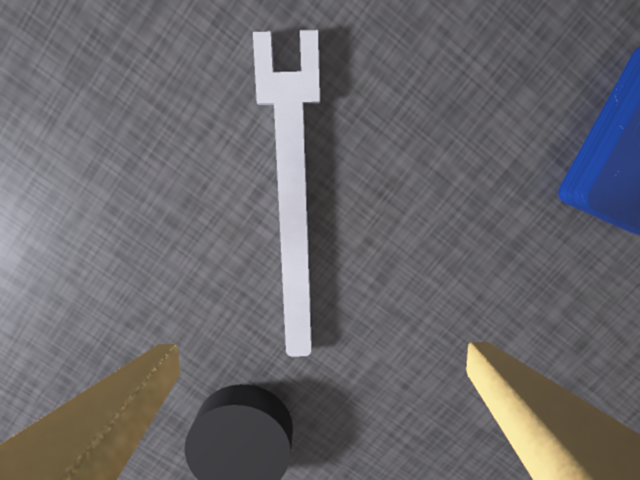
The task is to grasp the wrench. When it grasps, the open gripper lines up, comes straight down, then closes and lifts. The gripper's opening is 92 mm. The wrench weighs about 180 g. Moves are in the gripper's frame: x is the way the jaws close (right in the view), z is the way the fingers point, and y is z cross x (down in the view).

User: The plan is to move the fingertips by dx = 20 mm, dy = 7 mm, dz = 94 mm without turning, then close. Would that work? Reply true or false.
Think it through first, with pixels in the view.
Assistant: Open fingertips: (274, 285) and (442, 283)
Their height above the table: 6 mm
Way in: clear.
The fingers overlap it by 3 mm from their tips.
They meet a corner or a slope.
That's too steep for friction to hold.
Answer: false

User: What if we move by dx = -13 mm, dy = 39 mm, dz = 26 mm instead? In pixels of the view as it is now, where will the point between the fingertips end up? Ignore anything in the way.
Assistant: (291, 414)

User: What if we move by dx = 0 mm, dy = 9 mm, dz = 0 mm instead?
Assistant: (323, 384)

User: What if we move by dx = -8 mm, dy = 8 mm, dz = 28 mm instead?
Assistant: (301, 340)

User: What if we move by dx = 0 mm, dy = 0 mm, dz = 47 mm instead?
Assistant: (322, 304)
